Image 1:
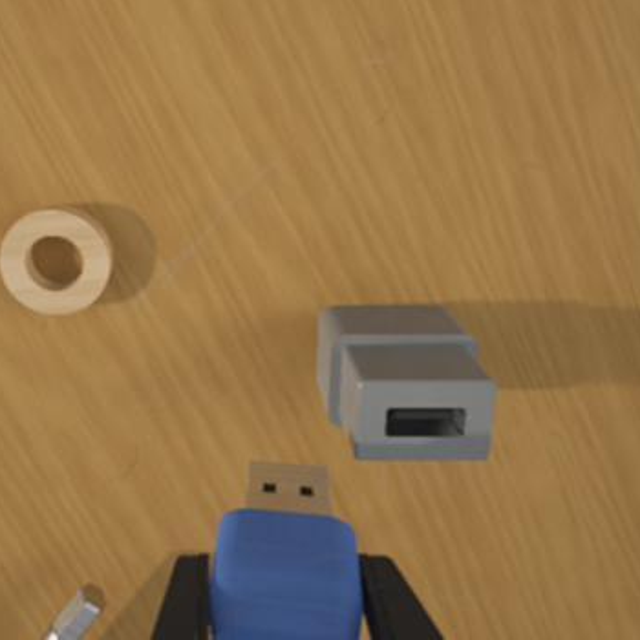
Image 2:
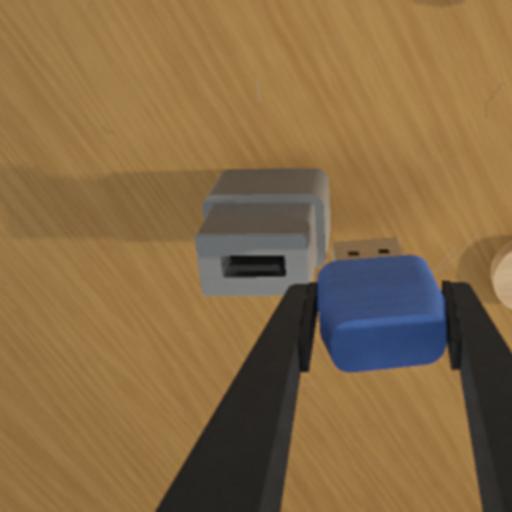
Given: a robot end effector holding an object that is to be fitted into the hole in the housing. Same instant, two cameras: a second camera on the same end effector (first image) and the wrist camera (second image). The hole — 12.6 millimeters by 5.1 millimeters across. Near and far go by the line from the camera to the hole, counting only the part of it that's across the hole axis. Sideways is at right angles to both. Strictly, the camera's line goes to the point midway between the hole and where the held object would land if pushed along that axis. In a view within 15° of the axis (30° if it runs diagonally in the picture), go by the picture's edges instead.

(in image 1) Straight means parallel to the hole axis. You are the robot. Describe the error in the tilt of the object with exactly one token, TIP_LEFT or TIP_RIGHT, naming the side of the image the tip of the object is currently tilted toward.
TIP_RIGHT
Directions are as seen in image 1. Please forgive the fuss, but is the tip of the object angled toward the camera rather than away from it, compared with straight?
Yes
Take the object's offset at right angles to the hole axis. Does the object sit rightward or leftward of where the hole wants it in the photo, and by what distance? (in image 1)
Leftward, 23 mm
